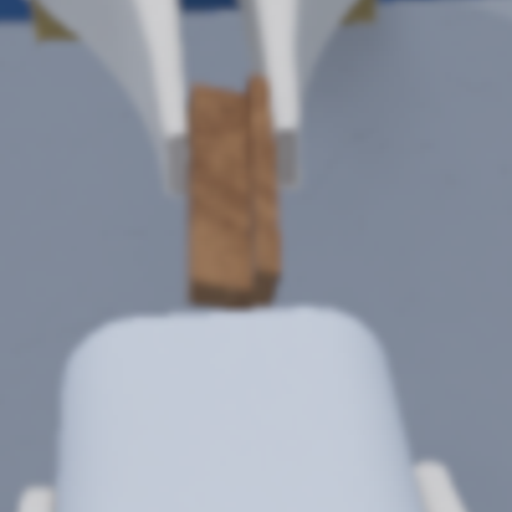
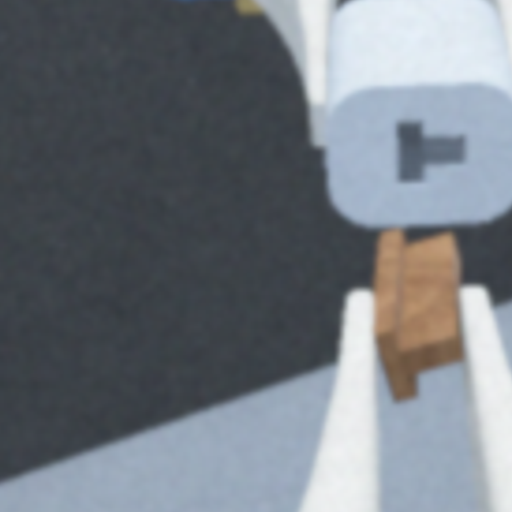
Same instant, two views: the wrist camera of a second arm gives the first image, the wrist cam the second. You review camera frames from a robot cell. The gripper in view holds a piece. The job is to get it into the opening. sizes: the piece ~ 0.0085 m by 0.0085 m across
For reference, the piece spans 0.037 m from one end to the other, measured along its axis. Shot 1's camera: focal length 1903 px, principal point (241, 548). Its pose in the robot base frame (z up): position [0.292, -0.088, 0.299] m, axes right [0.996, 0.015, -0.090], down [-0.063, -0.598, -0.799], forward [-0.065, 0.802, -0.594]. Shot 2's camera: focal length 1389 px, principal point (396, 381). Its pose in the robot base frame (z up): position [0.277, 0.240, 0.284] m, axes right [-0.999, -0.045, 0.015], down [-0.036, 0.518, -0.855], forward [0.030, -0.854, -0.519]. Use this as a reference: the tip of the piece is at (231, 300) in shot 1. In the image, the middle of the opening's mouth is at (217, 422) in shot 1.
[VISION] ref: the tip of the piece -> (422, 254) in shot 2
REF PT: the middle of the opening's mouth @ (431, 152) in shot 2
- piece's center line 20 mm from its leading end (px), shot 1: (228, 185)
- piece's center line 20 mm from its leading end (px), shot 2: (422, 305)
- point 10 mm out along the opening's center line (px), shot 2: (434, 184)
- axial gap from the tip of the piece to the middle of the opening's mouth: 27 mm
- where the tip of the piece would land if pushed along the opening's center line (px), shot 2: (415, 161)
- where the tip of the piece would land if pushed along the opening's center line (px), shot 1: (245, 433)
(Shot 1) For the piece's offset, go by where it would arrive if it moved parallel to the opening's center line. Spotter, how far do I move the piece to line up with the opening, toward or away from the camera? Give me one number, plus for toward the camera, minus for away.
+1 mm
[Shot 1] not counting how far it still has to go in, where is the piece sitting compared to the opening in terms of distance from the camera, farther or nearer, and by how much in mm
farther, 1 mm
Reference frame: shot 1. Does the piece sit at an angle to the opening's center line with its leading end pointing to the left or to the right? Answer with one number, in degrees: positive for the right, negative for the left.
-3
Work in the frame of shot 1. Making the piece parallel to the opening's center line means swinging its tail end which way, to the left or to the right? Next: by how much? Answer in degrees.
left, 3 deg
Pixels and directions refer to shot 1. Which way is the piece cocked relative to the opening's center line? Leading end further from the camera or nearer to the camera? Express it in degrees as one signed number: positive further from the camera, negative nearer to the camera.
12
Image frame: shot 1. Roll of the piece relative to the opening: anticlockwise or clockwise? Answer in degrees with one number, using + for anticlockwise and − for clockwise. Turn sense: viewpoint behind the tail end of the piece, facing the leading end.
15
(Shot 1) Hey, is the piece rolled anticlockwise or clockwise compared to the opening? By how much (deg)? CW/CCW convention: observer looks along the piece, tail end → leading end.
anticlockwise, 15 deg
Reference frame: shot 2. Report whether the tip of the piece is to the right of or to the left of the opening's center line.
left
